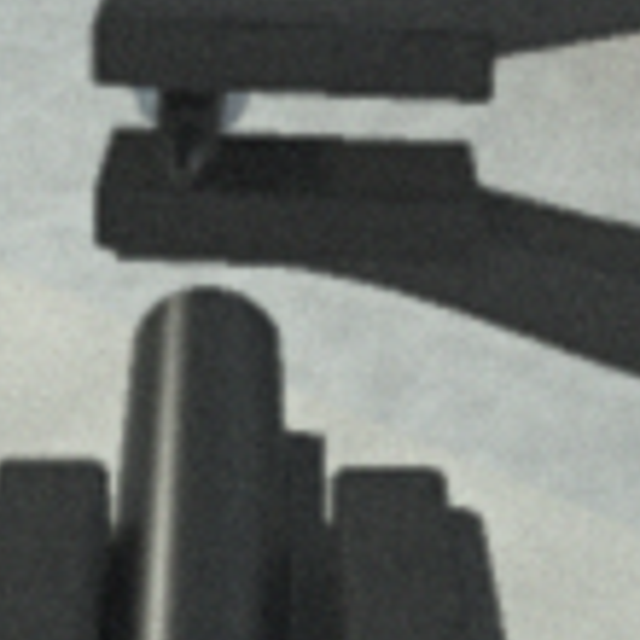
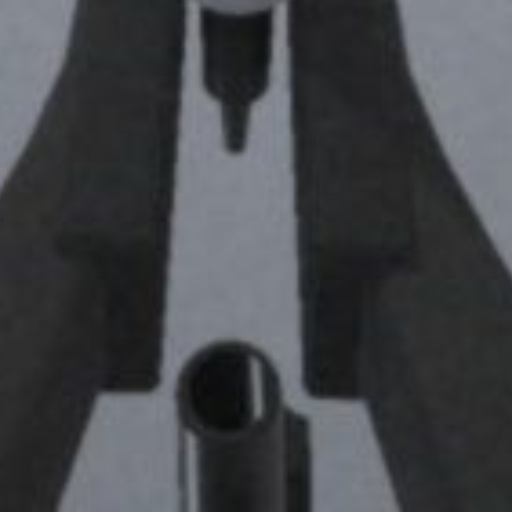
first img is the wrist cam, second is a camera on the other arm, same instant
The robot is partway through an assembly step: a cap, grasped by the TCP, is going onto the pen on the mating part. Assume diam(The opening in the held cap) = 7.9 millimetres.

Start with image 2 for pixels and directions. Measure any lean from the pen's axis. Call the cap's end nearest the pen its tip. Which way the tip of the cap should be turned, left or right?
It should be turned to the right.

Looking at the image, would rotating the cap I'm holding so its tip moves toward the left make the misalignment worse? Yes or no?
Yes

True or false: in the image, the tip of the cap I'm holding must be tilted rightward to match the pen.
True

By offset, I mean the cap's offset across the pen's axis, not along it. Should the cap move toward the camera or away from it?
away

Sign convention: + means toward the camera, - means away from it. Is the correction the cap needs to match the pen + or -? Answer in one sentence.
The correction is -.
